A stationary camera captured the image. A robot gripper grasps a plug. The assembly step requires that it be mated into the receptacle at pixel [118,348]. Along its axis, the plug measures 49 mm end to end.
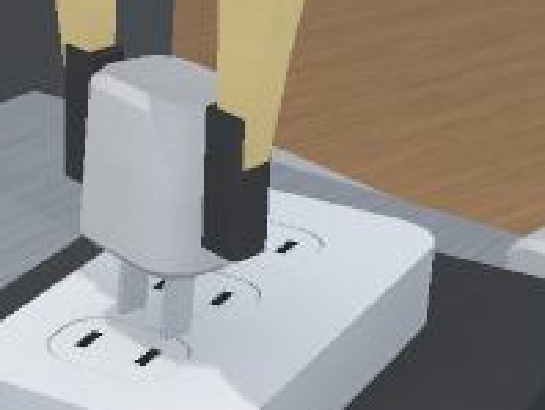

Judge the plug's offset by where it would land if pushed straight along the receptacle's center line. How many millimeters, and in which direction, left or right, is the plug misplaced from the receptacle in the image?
6.2 mm, right
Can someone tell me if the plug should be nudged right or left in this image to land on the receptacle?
It should be nudged left.
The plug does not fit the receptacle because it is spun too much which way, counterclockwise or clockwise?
clockwise
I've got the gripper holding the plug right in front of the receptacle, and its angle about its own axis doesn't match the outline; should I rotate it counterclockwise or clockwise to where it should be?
Rotate it 20° counterclockwise.
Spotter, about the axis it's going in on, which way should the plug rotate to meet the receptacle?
Counterclockwise
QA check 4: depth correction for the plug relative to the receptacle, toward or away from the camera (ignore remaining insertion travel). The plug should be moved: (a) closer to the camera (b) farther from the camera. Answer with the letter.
a
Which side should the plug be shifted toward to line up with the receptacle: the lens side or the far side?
the lens side
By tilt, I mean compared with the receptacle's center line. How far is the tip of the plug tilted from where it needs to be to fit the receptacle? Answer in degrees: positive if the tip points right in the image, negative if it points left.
-2°
